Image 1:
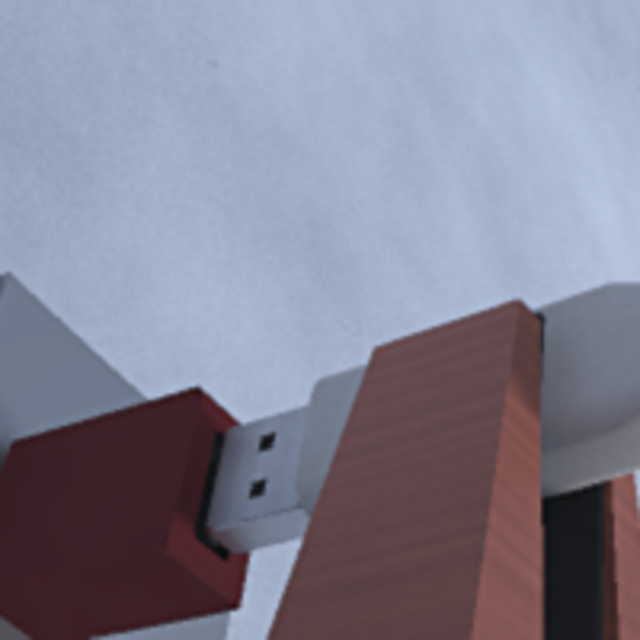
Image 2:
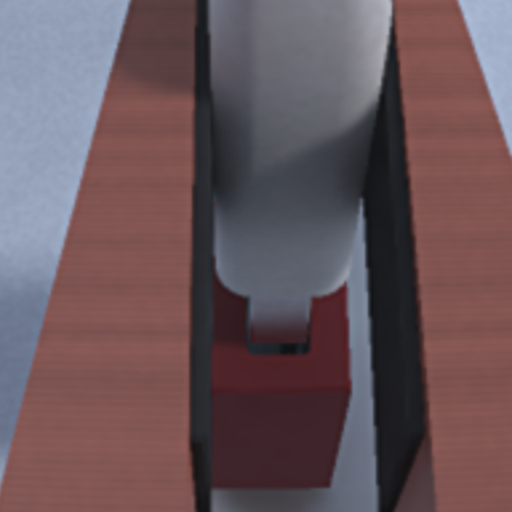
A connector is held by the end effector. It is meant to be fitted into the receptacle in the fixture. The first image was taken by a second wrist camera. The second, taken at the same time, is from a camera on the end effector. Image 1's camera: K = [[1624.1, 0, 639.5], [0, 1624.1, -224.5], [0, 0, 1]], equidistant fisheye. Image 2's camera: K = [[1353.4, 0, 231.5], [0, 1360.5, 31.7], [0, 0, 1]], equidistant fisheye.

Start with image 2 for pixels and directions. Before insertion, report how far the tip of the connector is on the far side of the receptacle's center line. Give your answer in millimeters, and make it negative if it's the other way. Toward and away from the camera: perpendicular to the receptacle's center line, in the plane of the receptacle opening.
0

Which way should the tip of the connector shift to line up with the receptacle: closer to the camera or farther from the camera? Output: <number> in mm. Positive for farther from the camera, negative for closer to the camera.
0
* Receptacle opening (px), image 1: [221, 495]
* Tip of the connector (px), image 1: [229, 491]
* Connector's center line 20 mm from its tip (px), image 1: [406, 442]
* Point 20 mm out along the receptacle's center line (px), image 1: [397, 447]
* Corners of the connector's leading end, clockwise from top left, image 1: [225, 427], [254, 452], [234, 556], [203, 531]
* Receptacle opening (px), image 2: [278, 283]
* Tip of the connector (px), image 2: [276, 275]
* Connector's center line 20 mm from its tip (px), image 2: [285, 147]
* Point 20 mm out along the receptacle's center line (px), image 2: [286, 157]
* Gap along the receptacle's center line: 1 mm
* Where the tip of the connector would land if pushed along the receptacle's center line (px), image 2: [276, 281]
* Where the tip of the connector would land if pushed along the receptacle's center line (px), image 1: [221, 493]
